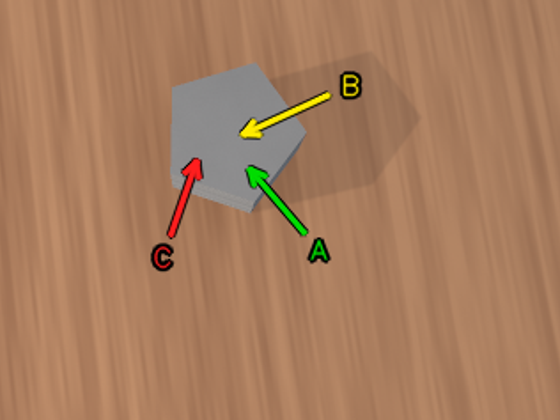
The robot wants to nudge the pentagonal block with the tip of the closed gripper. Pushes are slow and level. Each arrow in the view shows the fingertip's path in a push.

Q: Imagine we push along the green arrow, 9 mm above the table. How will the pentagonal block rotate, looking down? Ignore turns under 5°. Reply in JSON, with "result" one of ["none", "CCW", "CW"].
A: {"result": "none"}
